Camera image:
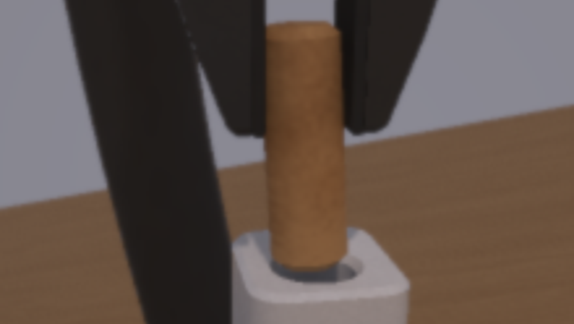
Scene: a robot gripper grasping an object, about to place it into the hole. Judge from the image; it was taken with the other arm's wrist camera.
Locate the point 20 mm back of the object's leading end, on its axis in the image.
[303, 142]
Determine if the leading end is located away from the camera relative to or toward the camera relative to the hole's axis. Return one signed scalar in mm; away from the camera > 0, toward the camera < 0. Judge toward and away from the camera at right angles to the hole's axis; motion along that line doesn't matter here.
-1.7
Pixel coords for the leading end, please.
[309, 260]
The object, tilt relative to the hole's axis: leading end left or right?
right
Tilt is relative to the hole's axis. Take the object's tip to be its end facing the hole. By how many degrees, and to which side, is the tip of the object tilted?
4° to the right
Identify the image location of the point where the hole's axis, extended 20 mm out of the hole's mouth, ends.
[319, 148]
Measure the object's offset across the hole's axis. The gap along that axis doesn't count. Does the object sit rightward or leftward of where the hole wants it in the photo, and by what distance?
Leftward, 1.2 mm
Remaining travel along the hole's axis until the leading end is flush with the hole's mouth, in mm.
1.4 mm
